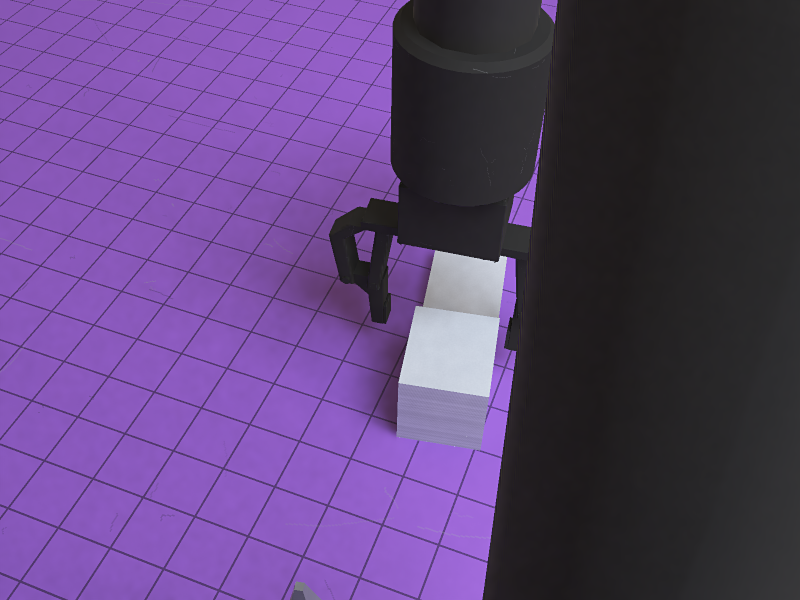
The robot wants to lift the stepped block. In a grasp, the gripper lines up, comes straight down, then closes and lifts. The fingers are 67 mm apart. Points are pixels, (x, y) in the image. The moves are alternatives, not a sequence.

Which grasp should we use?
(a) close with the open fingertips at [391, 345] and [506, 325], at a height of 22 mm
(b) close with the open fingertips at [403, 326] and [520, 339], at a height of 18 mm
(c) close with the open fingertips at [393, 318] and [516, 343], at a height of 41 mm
(c)

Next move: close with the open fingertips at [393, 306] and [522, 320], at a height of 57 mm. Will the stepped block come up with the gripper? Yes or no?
No

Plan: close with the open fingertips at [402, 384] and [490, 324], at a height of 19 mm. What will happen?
A finger hits the stepped block on the way in.

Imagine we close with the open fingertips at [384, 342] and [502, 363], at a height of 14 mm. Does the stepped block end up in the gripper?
Yes

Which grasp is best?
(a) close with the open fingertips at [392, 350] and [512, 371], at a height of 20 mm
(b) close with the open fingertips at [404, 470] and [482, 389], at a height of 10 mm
(a)

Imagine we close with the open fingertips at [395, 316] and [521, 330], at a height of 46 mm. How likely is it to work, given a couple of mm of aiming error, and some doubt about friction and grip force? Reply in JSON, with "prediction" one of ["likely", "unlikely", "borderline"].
{"prediction": "borderline"}
